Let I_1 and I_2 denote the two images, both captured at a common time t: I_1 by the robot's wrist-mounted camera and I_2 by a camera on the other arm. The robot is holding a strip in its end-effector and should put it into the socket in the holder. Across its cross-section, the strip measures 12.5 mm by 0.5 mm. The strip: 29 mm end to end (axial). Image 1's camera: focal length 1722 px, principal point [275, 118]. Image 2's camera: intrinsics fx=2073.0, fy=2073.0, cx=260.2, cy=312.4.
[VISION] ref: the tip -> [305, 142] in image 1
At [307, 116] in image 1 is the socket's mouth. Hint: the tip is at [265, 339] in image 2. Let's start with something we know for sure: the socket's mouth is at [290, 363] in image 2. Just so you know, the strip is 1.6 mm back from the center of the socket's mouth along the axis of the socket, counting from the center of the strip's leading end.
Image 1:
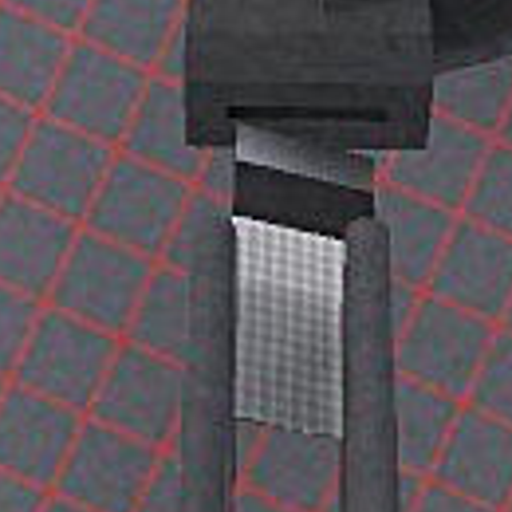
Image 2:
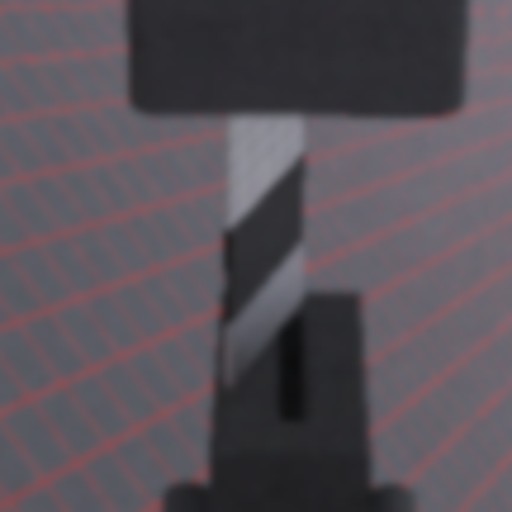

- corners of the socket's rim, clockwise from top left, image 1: [227, 108], [387, 111], [386, 123], [228, 121]
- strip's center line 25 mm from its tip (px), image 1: [304, 387]
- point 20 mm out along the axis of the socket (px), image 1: [306, 304]
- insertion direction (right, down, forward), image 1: [0.02, -0.74, 0.67]
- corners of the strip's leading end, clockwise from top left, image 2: [296, 296], [302, 298], [232, 385], [225, 383]
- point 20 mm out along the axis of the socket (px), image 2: [293, 53]
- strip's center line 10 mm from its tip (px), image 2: [266, 188]
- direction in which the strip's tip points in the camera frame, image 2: [0.00, 0.89, 0.45]
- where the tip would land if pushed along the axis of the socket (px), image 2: [265, 362]
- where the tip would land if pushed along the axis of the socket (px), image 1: [305, 128]
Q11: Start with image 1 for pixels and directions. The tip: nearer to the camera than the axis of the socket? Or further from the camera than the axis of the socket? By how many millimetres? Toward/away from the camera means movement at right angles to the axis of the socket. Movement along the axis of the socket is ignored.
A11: further, 1.5 mm
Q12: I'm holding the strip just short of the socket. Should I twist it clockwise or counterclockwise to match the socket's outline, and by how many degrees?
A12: Counterclockwise, 19 degrees.
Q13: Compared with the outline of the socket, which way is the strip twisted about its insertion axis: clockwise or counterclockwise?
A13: It's twisted clockwise.
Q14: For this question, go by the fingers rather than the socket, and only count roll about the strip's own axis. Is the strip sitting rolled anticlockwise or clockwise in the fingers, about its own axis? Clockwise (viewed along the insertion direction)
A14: clockwise
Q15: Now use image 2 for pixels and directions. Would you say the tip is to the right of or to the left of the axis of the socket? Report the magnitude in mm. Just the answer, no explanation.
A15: left, 1.5 mm
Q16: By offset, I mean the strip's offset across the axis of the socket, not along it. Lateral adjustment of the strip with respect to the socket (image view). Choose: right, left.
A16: Right
